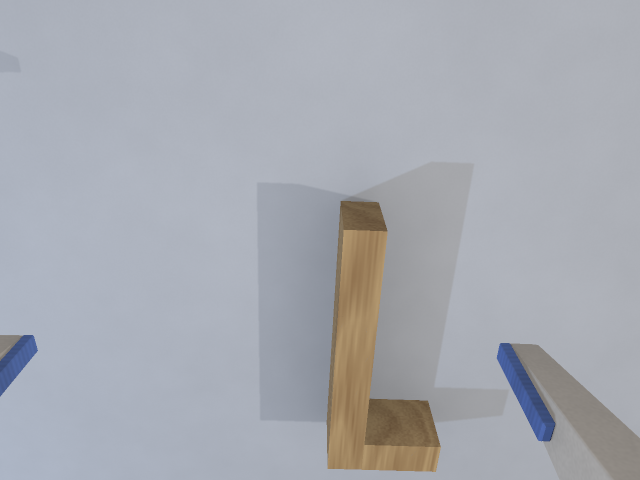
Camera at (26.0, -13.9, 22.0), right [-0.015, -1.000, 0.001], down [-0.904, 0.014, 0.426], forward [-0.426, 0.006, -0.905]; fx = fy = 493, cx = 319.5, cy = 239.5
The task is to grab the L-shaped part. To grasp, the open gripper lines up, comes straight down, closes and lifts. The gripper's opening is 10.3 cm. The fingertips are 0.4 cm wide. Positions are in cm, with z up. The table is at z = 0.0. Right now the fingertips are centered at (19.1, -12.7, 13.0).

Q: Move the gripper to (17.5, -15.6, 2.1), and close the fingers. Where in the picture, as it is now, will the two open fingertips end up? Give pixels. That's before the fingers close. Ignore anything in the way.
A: (243, 217) and (478, 222)

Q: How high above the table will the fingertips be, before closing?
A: 2.1 cm

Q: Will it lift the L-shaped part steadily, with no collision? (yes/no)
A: yes
